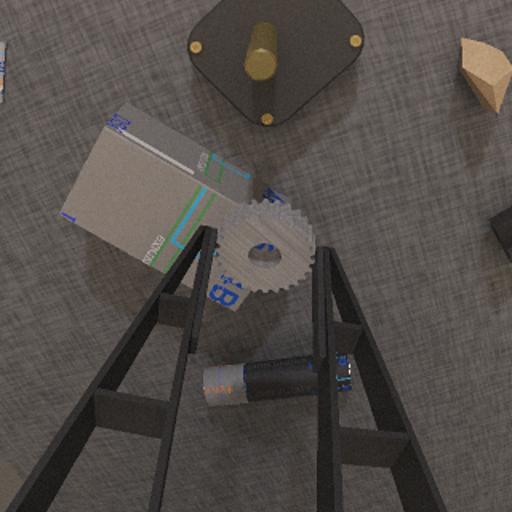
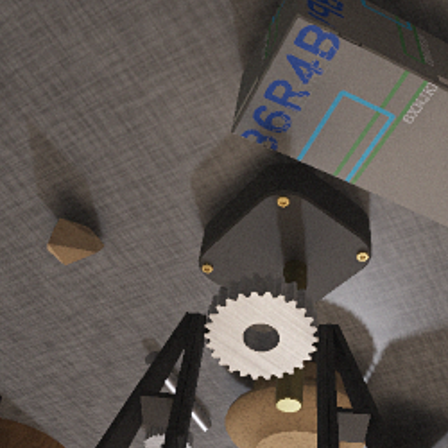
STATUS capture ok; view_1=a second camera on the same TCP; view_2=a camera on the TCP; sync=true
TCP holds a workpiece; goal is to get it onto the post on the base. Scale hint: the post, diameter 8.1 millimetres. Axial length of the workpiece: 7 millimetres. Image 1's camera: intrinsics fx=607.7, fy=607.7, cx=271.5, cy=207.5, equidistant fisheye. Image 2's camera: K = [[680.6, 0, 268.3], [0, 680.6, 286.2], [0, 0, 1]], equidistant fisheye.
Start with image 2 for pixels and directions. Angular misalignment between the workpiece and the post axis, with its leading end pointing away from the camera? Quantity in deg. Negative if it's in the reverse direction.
11
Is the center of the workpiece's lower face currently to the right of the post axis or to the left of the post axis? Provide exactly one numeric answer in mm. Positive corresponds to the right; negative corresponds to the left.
-8.2
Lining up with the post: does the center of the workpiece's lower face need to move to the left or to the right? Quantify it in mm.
8.2 mm right
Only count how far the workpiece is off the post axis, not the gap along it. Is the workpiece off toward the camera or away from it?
toward
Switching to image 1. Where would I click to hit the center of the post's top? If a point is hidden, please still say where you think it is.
(260, 65)
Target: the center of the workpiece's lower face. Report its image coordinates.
(266, 238)
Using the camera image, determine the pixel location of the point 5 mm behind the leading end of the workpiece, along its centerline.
(265, 250)
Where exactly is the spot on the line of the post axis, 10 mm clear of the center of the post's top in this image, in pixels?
(259, 74)
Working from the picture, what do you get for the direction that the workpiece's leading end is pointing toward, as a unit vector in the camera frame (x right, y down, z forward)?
[0.04, -0.58, 0.81]
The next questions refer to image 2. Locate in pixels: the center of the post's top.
(288, 405)
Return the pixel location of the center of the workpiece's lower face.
(262, 318)
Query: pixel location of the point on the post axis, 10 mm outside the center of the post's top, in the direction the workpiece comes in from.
(287, 435)
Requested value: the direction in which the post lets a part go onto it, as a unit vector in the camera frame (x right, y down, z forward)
[0.06, -0.73, 0.68]
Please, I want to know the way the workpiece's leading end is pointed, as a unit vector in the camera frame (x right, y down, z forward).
[0.04, -0.58, 0.81]
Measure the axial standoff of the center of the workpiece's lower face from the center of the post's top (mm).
5.0
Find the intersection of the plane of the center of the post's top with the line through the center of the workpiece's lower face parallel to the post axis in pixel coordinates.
(264, 302)
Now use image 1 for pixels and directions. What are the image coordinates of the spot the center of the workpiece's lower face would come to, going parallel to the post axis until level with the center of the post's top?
(266, 230)
